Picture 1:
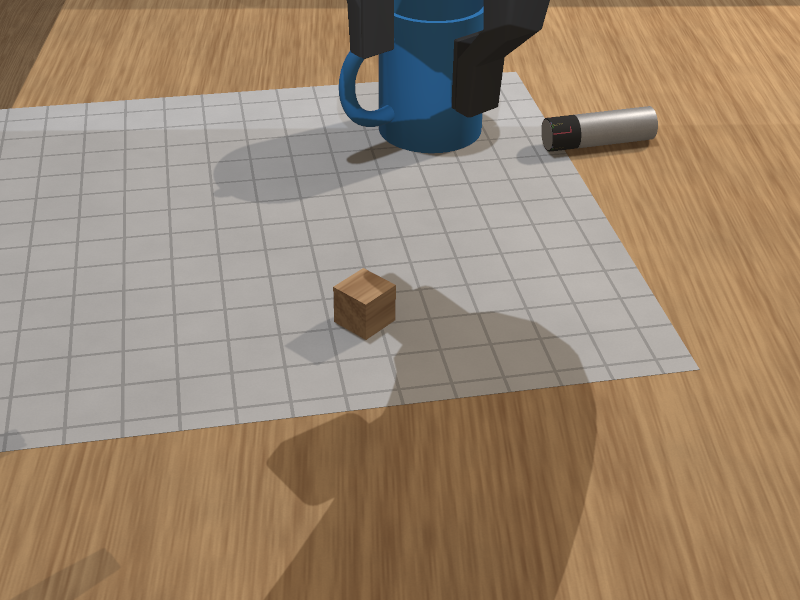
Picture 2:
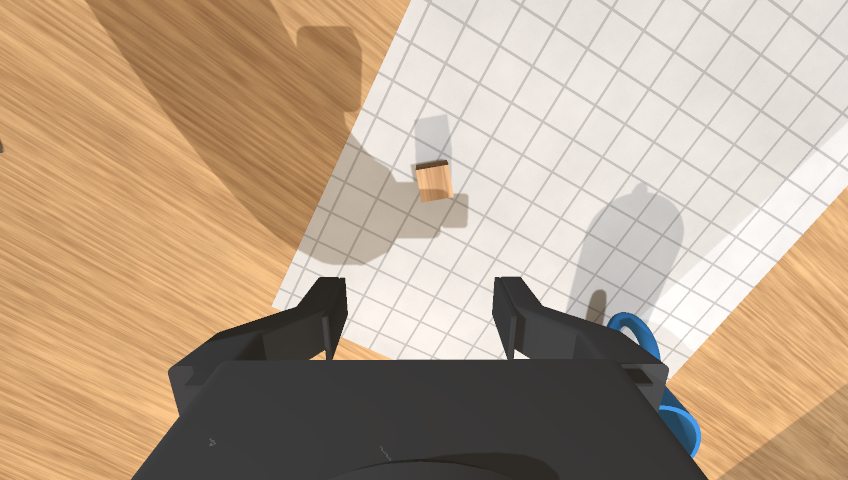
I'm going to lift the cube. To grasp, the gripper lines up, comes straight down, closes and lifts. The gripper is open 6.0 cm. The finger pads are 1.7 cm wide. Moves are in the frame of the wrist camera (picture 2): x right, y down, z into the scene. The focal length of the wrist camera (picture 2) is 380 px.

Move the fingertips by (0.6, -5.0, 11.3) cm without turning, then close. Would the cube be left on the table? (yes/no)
no
